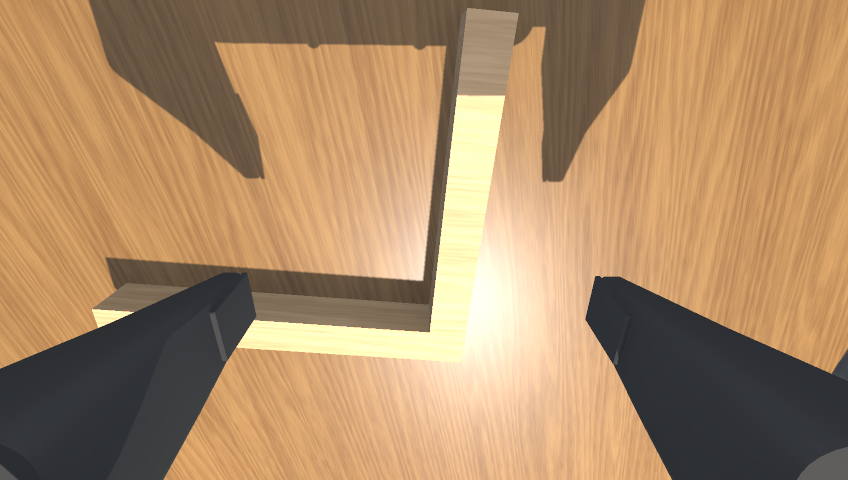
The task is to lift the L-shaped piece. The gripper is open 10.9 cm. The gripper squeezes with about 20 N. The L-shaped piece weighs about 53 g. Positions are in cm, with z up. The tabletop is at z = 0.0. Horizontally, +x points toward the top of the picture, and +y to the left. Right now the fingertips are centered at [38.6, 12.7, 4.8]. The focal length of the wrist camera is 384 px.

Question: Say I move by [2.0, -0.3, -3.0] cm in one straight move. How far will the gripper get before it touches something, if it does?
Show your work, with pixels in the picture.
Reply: Path of the gripper's tip: [421, 296] to [431, 205]
Height above the table: 4.8 cm to 1.8 cm
Nothing is in the way.
Answer: All the way
